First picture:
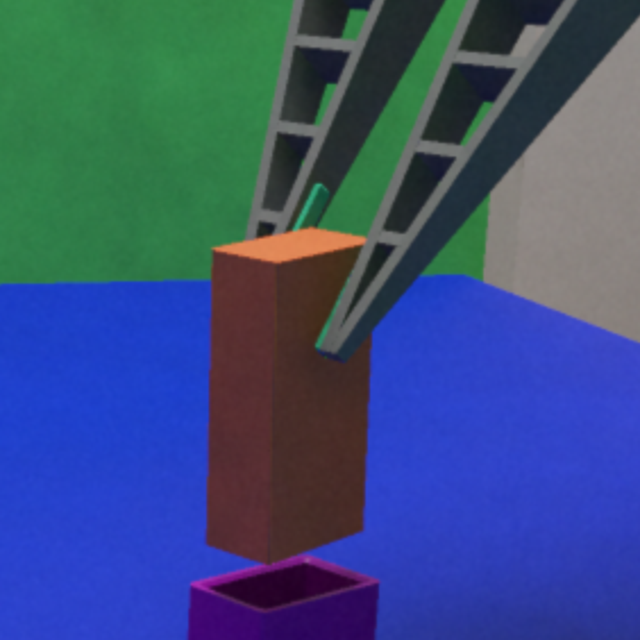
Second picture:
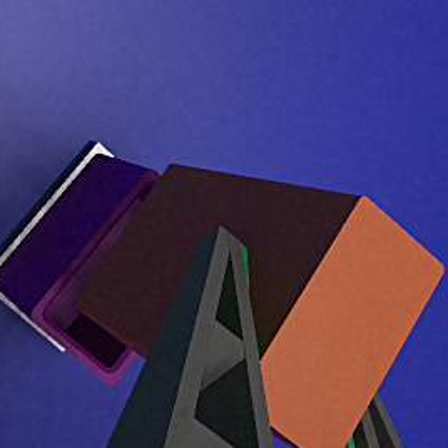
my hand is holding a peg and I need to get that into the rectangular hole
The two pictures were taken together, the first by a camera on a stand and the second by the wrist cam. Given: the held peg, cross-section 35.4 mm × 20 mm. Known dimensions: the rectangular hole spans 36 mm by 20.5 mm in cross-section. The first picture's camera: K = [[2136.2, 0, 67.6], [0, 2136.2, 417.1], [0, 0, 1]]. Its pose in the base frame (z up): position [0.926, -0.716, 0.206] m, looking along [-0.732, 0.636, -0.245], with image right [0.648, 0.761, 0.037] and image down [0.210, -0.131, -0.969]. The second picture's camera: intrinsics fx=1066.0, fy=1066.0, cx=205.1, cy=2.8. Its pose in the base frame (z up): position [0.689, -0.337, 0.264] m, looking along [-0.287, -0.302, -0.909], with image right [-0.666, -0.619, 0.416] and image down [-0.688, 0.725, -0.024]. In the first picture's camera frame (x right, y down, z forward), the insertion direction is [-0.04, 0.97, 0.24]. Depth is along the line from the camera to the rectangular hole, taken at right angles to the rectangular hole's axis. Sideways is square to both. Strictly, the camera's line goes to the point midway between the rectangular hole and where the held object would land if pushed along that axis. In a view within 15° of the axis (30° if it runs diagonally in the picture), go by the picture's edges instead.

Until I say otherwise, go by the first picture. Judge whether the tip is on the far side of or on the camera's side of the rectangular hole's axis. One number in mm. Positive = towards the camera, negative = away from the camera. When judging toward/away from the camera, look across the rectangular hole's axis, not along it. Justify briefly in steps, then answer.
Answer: The first picture: tip at [285, 537], rectangular hole at [285, 582]
The second picture: tip at [157, 258], rectangular hole at [131, 276]
Let g be the gap along the axis, d the offset away from the first picture's camera, and s the offset to the right in the first picture
s ≈ -0.7 mm
In the first picture it looks 10.6 mm out along the axis: 0.95 g + 0.31 d = 10.6
In the second picture it looks -5.7 mm across the axis (down is positive): 0.84 d + 0.54 s = -5.7
Solving: g = 13.2 mm, d = -6.3 mm
Final answer: +6.3
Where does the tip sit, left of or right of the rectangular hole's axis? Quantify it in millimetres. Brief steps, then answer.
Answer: Tip at [285, 537], rectangular hole at [285, 582]
Gap along the axis ≈ 13.2 mm
Pushed straight in, it lands at [282, 590]
Its miss has a component of 3.1 px left
Scale that way ≈ 4.19 px/mm
Offset = 3.1 / 4.19 = 0.7 mm
Final answer: left, 0.7 mm
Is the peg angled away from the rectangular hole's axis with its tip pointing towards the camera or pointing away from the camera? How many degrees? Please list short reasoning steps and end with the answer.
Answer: If it were straight, the peg would be seen about 73° from end-on
It's seen about 71° from end-on
Its back end leans 73 - 71 = 2° towards the camera, so its tip points away from the camera
Final answer: away, 2°
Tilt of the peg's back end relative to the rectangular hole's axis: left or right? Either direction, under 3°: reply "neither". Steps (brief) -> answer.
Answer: Tip at [285, 537]
50 mm back along its center line: [292, 332]
If it were straight, that would be at [298, 331]
The difference has a component of 6.7 px left
At about 4.36 px/mm, that's 6.7 / 4.36 = 1.5 mm
Its back end leans asin(1.5 / 50) = 2° that way, so its tip points right
Final answer: neither
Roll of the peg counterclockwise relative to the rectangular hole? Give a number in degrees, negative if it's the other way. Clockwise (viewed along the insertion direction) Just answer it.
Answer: +4
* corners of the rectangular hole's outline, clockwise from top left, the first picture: [202, 584], [306, 558], [367, 580], [263, 608]
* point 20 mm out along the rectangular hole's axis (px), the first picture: [290, 502]
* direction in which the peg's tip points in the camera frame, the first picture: [0.00, 0.96, 0.28]
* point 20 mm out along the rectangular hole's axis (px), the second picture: [166, 296]
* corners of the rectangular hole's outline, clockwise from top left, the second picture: [151, 182], [213, 240], [111, 371], [44, 314]
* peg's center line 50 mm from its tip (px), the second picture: [278, 304]
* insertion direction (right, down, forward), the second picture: [-0.42, 0.02, 0.91]
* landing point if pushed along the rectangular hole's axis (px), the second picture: [135, 247]
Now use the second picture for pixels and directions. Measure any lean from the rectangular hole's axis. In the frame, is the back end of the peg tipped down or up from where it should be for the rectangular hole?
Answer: up
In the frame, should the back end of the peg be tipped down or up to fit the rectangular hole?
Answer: down
